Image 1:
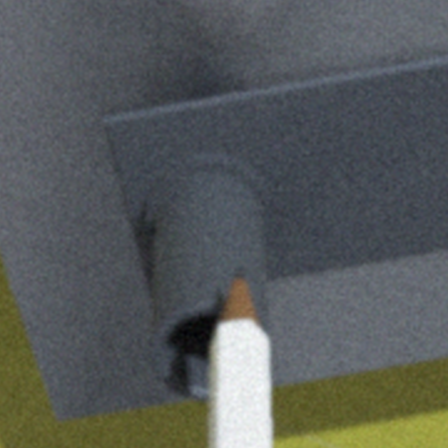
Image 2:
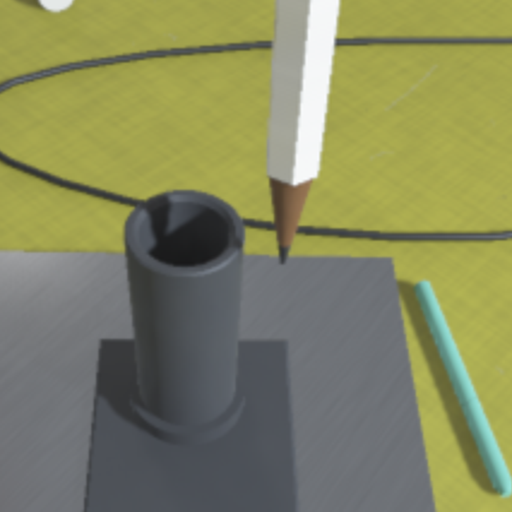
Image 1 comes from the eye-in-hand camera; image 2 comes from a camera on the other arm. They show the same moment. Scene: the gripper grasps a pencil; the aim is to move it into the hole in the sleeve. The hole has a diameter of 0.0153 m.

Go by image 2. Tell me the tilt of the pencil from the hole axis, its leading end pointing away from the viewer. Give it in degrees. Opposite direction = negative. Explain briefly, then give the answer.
Leading end at [282, 263]
30 mm back along its center line: [297, 102]
If it were straight, that would be at [301, 105]
The difference has a component of 3.7 px away from the viewer
At about 4.72 px/mm, that's 3.7 / 4.72 = 0.8 mm
Its tail end leans asin(0.8 / 30) = 2° that way, so its leading end points toward the viewer
Answer: -2

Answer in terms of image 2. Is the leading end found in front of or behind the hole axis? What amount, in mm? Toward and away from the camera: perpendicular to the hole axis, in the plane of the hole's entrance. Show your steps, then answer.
Image 2: leading end at [282, 263], hole at [184, 229]
Image 1: leading end at [238, 268], hole at [210, 355]
Let g be the gap along the axis, d the offset away from image 2's camera, and s the offset to the right in image 2
s ≈ 16.4 mm
In image 2 it looks -5.4 mm out along the axis: 0.71 g + 0.7 d - 0.06 s = -5.4
In image 1 it looks 4.6 mm across the axis (right is positive): -0.99 d - 0.14 s = 4.6
Solving: g = 0.6 mm, d = -7.0 mm
Answer: 7.0 mm in front
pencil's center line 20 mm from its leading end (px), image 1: [239, 344]
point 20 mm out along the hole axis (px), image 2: [182, 131]
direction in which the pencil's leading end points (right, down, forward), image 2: [-0.03, 0.59, 0.80]
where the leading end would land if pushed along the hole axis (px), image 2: [282, 265]
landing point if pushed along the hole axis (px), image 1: [238, 266]

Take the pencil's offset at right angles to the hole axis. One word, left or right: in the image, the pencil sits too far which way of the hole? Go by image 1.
right

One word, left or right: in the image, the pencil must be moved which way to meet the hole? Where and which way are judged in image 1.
left
